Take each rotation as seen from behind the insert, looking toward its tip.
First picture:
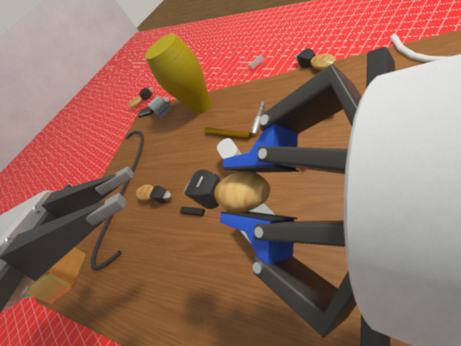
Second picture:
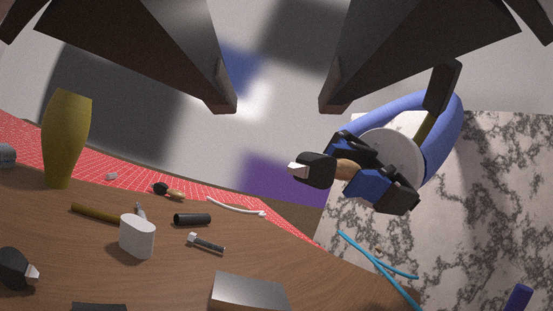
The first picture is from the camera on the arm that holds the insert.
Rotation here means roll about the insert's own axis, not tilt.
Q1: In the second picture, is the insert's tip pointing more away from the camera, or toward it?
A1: Toward
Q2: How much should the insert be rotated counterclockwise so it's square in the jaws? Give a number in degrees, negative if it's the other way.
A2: 27
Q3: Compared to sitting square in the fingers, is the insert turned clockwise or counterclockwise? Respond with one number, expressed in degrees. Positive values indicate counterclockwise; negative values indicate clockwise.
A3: -27
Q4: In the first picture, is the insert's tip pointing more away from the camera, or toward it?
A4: Away
